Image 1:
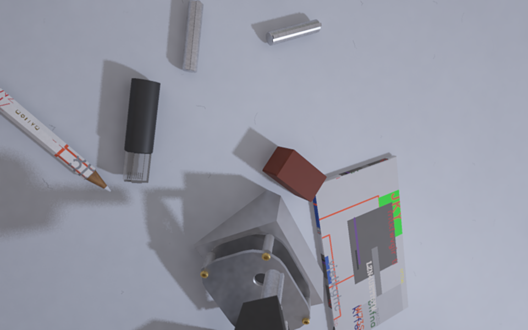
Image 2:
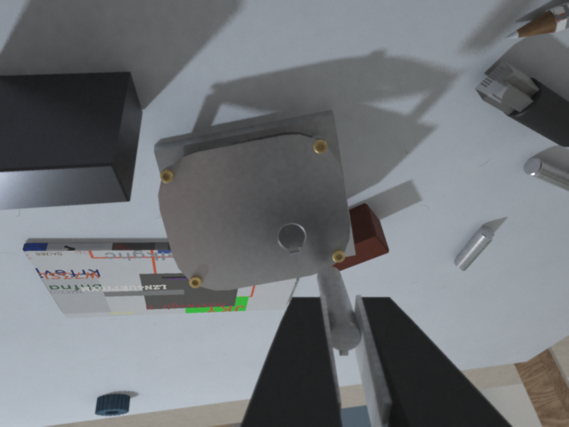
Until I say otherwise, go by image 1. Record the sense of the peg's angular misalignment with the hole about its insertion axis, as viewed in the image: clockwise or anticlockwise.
clockwise

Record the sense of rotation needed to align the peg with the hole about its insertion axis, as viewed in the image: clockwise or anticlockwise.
anticlockwise

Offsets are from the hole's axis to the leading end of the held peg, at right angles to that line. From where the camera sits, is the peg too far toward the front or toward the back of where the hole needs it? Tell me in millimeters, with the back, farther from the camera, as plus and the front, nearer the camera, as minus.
-15 mm

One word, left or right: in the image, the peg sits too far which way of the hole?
right
